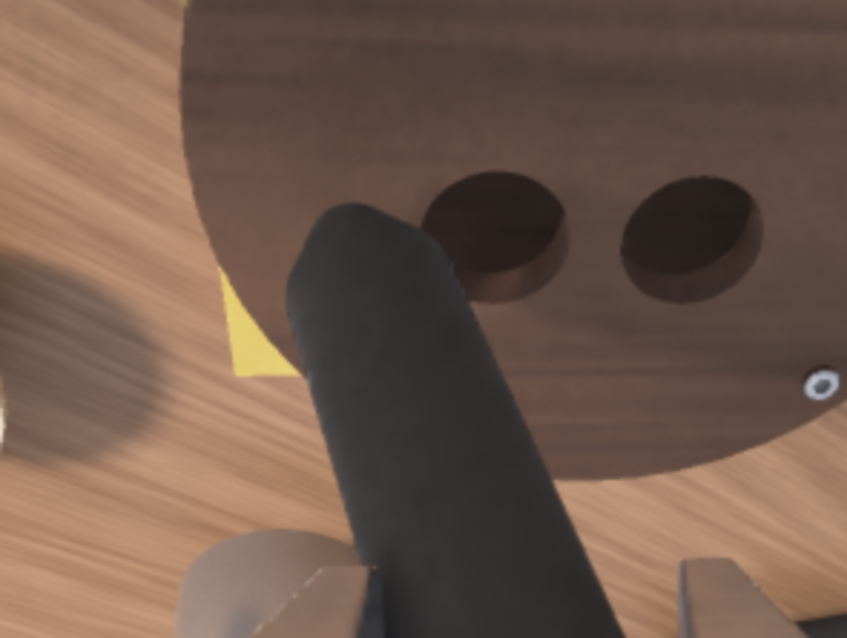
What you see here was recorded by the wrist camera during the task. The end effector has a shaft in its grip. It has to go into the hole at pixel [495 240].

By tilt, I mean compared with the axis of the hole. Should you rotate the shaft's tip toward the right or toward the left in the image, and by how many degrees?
Toward the right, 9.9°

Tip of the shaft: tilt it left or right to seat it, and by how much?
Right by 9.9°

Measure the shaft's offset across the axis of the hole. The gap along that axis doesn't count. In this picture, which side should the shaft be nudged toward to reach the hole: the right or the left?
It should be nudged toward the right.

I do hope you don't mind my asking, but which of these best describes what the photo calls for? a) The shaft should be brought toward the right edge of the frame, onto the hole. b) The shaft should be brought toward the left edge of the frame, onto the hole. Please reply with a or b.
a

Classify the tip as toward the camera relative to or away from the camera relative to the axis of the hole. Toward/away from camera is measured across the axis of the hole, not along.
toward

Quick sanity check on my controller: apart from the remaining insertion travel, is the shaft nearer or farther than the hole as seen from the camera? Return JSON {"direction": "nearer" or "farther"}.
{"direction": "nearer"}
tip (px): [351, 241]
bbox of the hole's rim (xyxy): [419, 171, 570, 303]
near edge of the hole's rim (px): [490, 171]
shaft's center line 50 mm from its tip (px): [453, 509]
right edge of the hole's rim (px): [570, 234]
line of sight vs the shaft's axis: 32.4 degrees
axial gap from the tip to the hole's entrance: 0.0113 m
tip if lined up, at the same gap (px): [504, 288]
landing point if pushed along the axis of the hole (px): [349, 193]
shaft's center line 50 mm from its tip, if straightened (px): [367, 529]
